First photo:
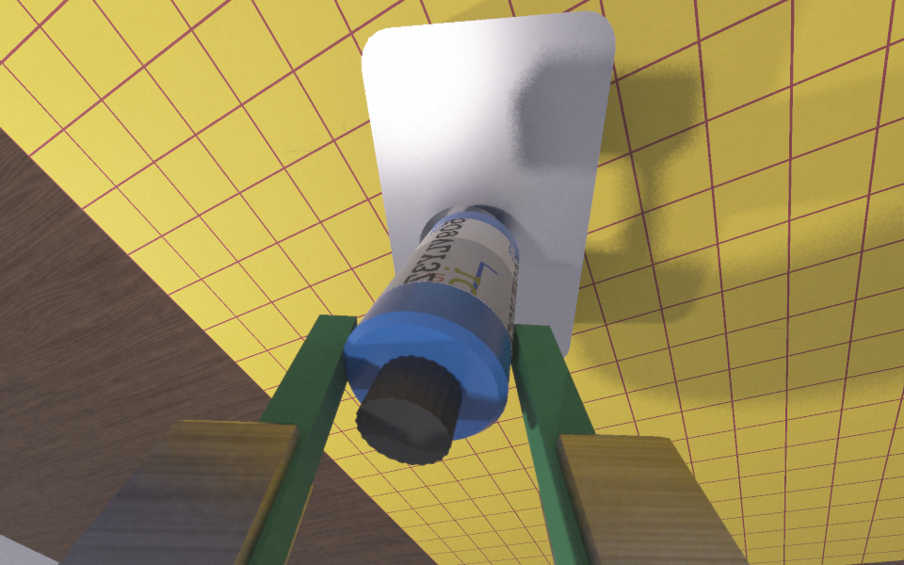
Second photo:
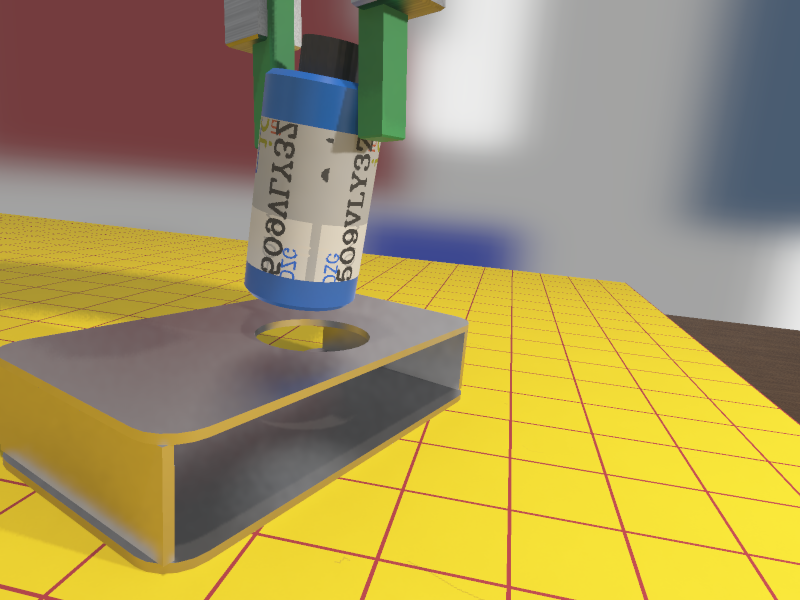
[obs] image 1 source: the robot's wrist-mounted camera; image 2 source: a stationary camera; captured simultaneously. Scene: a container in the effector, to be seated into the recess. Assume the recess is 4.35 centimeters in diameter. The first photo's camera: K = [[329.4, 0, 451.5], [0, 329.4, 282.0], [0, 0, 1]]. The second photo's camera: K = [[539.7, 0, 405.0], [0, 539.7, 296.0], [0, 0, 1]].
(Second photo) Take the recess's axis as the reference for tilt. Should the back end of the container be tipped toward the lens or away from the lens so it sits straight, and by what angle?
Away from the lens, 6°
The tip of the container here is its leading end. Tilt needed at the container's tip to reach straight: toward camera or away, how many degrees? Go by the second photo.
Toward, 6°
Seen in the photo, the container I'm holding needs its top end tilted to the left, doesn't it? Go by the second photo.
Yes
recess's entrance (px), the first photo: x=463, y=250
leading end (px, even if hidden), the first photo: x=471, y=256
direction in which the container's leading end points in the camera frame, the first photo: [0.21, -0.48, 0.85]
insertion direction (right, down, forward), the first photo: [0.08, -0.50, 0.86]
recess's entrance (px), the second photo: x=313, y=333
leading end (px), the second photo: x=300, y=293
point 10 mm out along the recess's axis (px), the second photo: x=314, y=308
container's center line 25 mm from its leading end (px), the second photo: x=308, y=228
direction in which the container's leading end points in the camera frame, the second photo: [-0.18, 0.94, 0.29]
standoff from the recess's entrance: 15.7 mm
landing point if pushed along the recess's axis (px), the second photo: x=298, y=333
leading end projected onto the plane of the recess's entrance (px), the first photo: x=472, y=242
